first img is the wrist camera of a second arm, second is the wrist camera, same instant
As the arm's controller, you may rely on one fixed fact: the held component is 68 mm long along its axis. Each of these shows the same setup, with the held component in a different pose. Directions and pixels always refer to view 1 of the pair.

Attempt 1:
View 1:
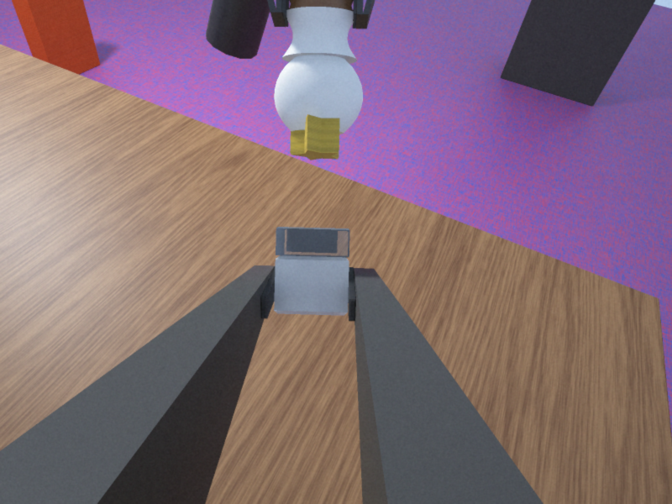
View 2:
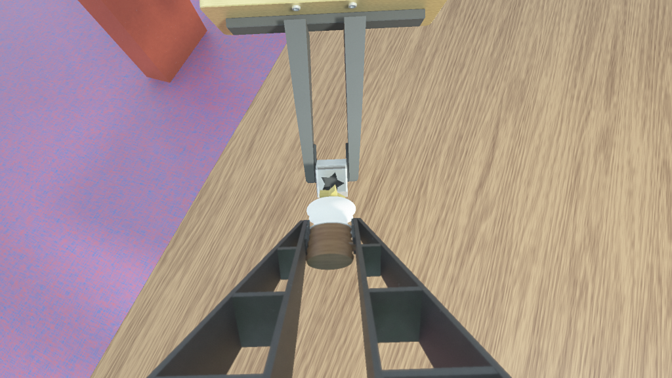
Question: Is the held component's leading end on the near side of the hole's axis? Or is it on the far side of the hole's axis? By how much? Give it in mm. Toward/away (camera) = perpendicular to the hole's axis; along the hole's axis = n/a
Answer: 0.0 mm
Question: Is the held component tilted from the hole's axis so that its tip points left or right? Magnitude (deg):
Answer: 0 degrees

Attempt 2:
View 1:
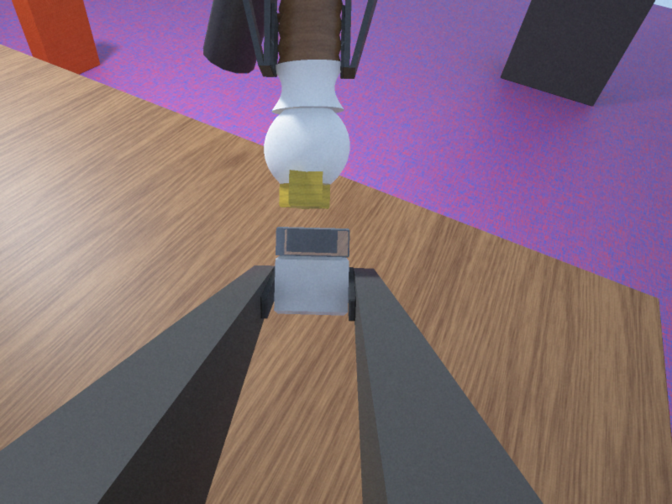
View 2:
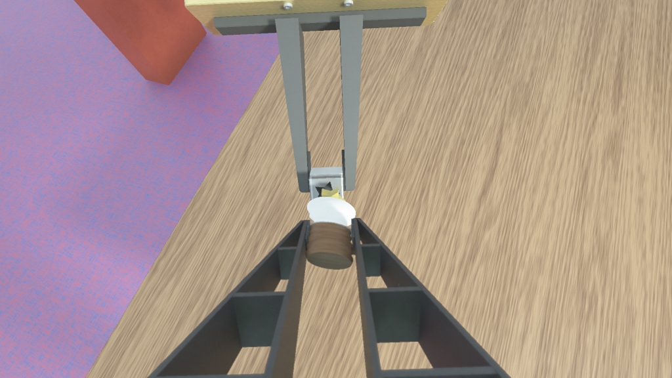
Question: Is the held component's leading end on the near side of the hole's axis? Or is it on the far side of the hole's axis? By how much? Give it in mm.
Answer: far side, 0.2 mm
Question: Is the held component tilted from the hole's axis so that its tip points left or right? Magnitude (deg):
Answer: 0 degrees

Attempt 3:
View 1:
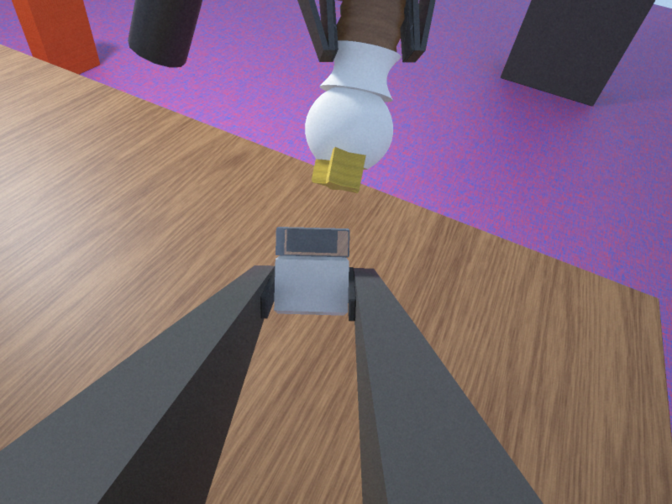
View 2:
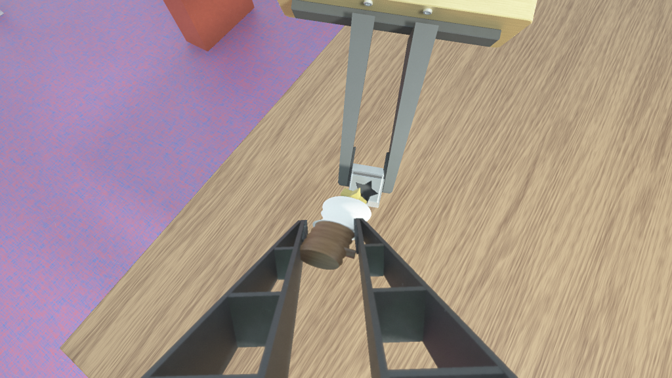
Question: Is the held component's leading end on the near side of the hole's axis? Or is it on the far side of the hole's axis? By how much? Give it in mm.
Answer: 0.0 mm
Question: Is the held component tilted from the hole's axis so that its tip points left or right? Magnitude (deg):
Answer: left, 10 degrees

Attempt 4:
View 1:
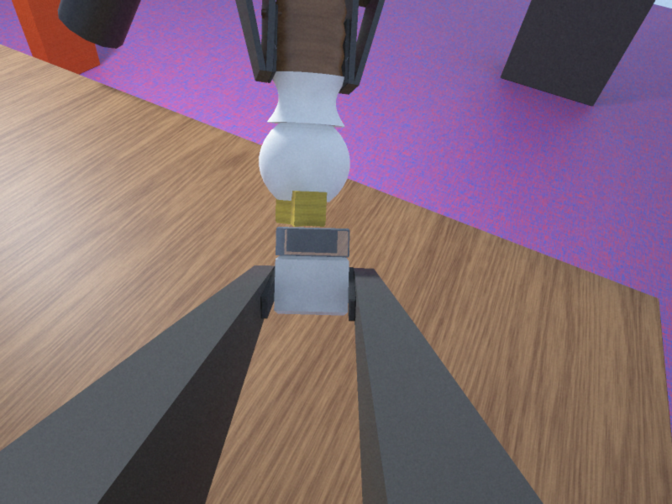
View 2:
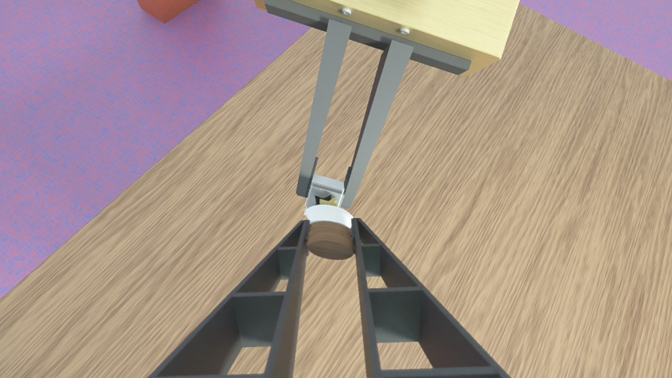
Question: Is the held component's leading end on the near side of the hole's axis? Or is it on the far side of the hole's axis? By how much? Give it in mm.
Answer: far side, 0.4 mm
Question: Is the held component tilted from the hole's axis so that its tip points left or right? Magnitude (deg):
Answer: left, 1 degree

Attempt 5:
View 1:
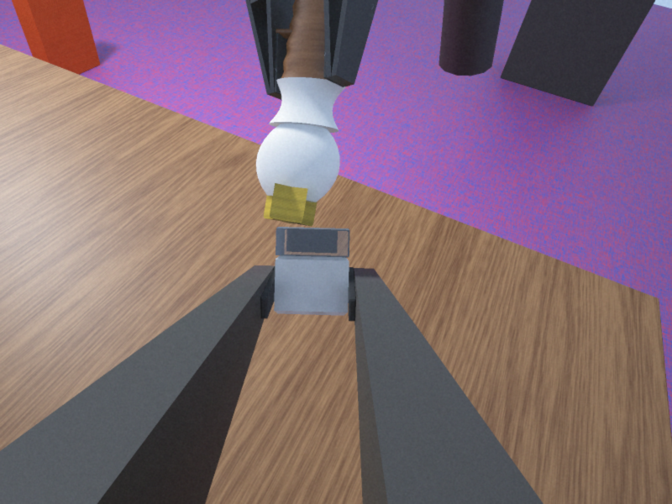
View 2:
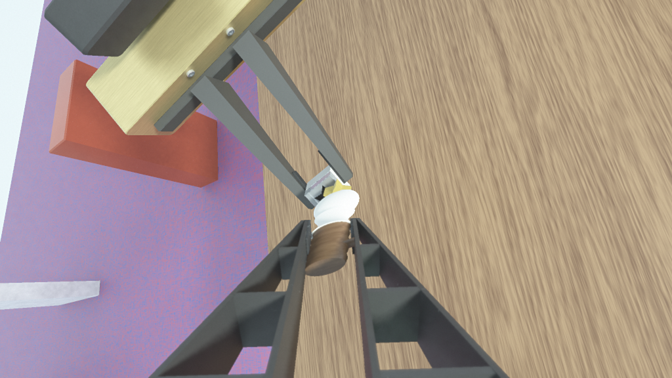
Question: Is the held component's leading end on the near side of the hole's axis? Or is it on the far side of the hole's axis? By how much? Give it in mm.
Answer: far side, 0.9 mm
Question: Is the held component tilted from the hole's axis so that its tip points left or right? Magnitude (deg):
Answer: left, 8 degrees

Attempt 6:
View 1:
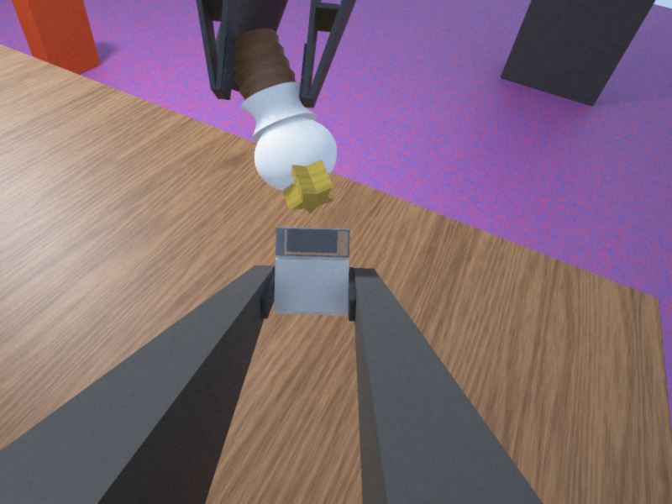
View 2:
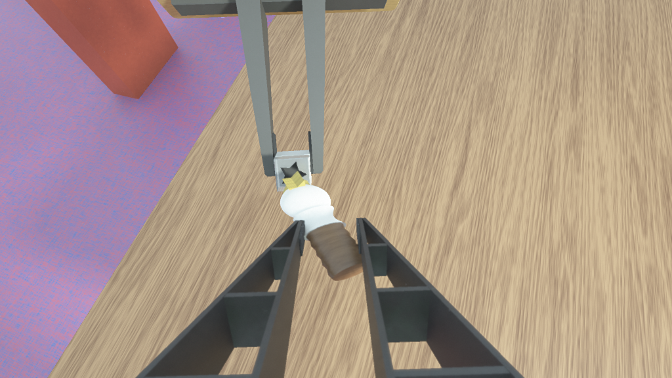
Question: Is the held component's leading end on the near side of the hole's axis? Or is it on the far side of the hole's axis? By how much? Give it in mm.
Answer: far side, 2.3 mm
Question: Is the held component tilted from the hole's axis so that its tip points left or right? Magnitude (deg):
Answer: right, 21 degrees
